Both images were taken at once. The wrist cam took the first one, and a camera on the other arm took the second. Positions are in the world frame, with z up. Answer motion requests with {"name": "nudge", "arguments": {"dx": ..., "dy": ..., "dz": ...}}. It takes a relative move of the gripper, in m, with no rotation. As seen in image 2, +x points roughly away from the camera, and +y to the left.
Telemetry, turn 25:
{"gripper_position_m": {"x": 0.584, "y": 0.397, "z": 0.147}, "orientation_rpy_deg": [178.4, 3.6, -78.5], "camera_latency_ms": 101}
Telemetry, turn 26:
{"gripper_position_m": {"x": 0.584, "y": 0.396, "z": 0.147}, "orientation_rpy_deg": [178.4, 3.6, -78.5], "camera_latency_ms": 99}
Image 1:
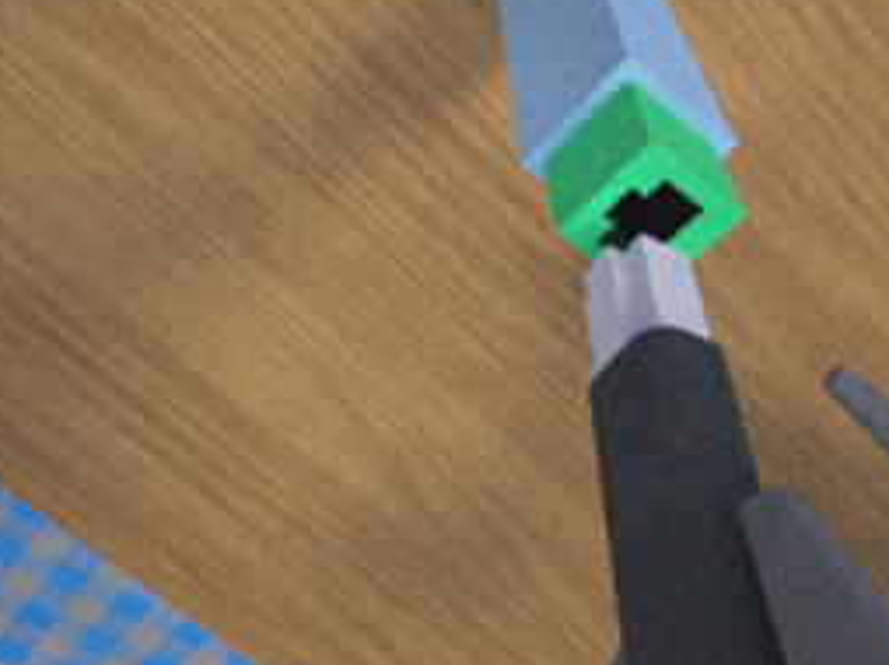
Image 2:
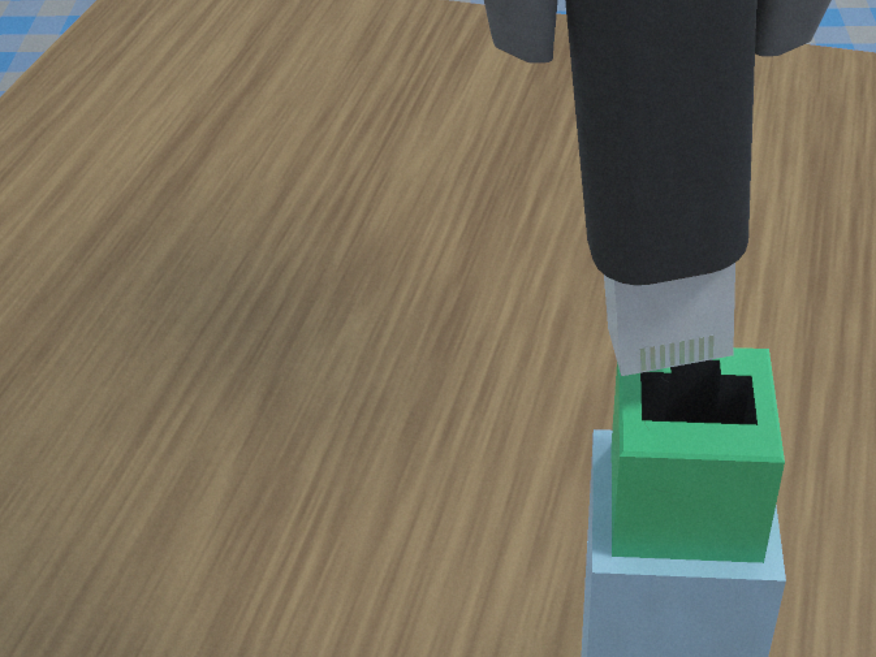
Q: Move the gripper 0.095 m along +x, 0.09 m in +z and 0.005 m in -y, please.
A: {"name": "nudge", "arguments": {"dx": 0.095, "dy": -0.005, "dz": 0.090}}
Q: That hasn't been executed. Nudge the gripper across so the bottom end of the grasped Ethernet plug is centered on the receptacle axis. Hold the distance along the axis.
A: {"name": "nudge", "arguments": {"dx": -0.001, "dy": -0.004, "dz": 0.000}}
